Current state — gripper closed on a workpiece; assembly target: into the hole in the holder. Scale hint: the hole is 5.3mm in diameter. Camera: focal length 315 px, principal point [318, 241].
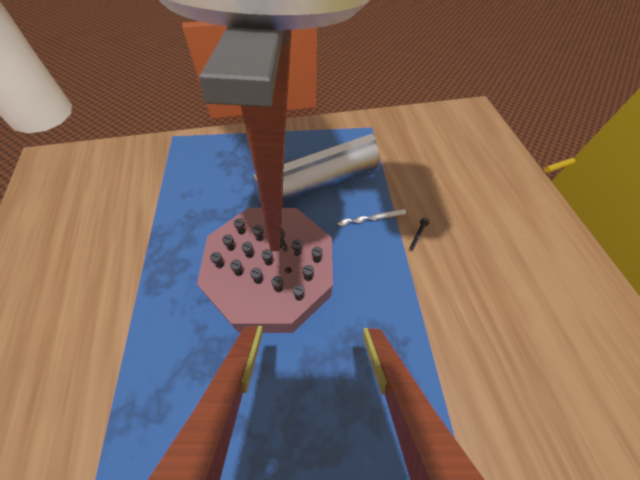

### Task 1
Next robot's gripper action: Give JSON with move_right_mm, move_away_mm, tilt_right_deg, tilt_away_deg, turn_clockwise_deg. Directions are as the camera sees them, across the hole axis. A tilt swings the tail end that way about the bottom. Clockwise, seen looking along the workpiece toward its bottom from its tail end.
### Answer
{"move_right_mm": -0.1, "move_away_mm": -7.5, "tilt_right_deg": 5, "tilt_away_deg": 12, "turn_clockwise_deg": 0}
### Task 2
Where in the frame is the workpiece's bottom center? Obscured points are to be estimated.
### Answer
[285, 249]
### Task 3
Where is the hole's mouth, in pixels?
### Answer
[288, 269]
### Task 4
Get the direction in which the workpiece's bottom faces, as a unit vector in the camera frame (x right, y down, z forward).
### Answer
[0.04, 0.32, 0.95]
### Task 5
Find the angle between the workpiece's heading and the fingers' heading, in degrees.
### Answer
24 degrees
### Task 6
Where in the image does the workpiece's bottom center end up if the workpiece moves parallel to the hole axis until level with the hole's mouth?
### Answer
[287, 260]
